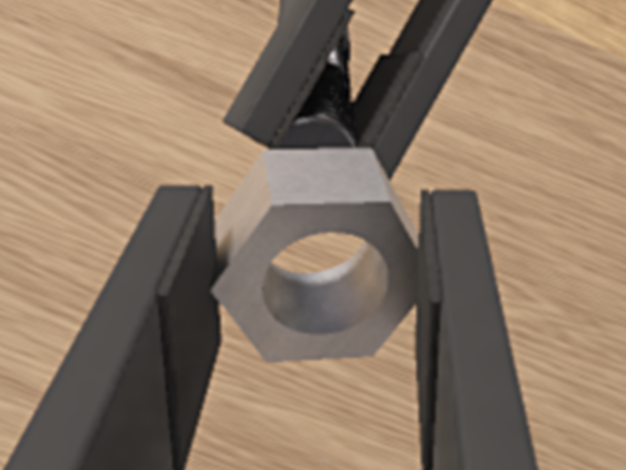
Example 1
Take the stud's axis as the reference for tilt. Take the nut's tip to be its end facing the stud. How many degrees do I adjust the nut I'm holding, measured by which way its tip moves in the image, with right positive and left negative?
7.4°
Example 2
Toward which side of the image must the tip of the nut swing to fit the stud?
Right
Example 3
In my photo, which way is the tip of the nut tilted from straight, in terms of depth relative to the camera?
Toward the camera
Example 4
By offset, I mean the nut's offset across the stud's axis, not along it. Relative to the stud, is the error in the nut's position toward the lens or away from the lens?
Toward the lens
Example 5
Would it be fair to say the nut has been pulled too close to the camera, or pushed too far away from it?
pulled
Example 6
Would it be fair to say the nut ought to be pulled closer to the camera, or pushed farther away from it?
pushed
